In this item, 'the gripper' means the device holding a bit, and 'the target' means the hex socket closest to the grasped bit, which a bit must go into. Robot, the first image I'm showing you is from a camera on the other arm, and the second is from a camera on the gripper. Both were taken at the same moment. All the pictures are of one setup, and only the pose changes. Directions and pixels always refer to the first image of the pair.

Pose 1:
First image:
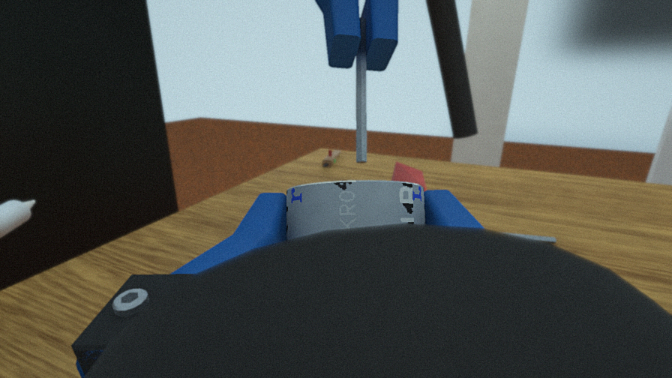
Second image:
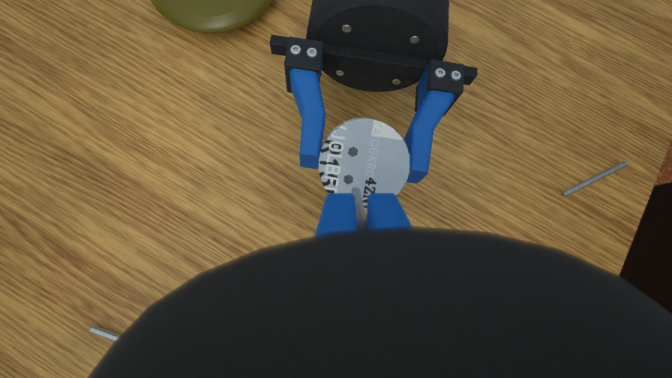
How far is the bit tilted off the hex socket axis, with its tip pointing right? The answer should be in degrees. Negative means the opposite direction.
-1
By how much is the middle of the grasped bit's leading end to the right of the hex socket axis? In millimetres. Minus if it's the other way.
-3
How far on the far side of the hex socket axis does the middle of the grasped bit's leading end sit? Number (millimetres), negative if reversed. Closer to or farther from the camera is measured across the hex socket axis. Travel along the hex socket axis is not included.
+2

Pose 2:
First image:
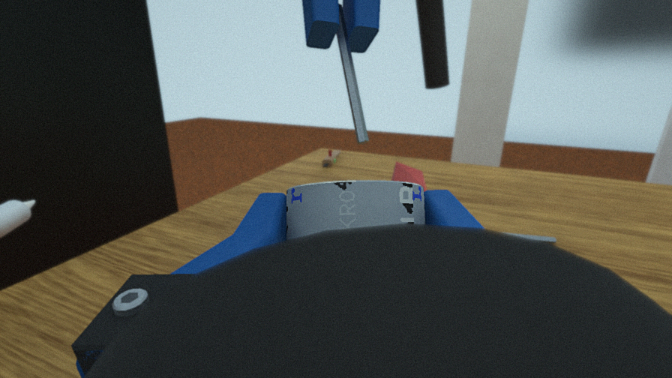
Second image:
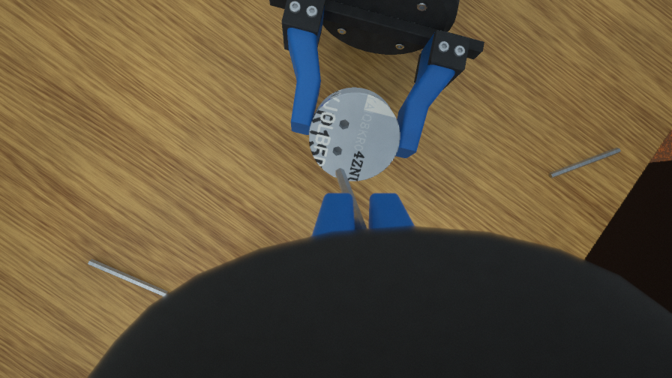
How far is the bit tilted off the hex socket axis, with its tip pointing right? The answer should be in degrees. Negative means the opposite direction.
+9
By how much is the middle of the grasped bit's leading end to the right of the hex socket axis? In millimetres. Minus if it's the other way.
-2
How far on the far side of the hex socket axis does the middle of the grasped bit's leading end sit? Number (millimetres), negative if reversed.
+3
